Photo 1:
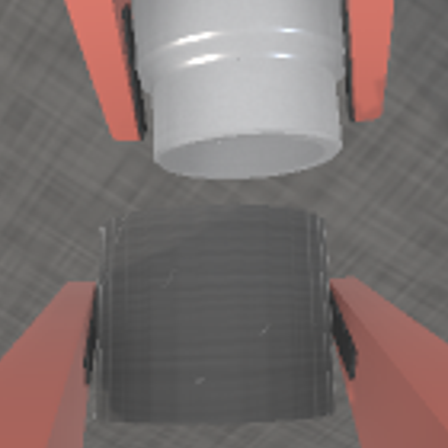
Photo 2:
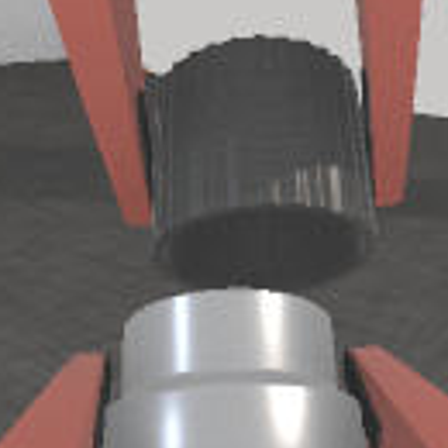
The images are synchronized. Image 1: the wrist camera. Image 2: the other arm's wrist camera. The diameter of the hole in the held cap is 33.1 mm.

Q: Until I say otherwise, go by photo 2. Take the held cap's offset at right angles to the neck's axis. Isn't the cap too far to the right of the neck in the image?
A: Yes

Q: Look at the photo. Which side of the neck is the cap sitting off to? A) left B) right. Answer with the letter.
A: B

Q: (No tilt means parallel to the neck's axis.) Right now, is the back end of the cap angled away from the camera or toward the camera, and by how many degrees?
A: Toward the camera, 2 degrees

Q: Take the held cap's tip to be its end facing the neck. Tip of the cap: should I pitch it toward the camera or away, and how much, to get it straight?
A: Toward, 2°
